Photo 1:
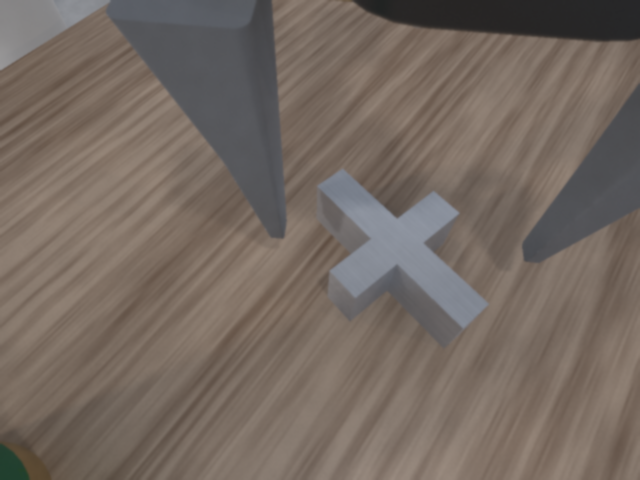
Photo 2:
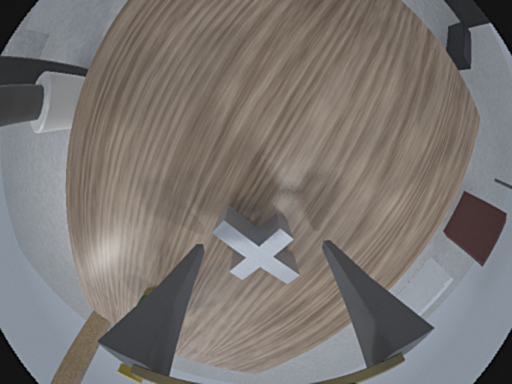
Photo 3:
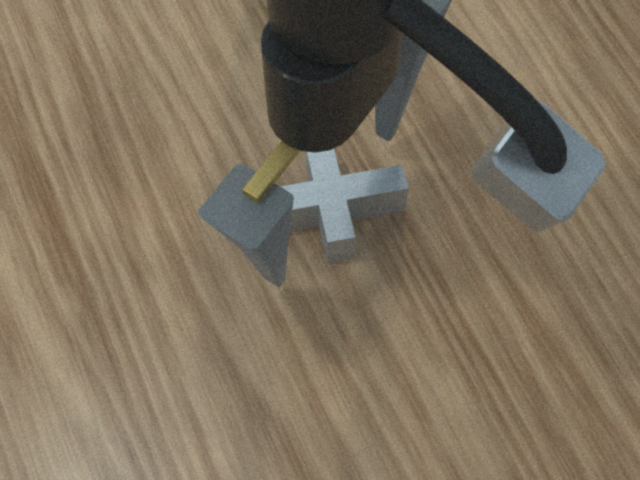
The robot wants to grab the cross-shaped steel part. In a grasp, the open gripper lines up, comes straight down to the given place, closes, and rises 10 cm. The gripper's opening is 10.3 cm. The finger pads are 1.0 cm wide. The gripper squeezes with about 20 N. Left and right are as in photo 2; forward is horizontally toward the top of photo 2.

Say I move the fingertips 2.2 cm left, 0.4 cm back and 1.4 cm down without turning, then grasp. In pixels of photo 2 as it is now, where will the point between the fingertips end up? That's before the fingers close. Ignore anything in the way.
[238, 242]

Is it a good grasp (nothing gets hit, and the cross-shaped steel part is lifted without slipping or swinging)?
Yes.
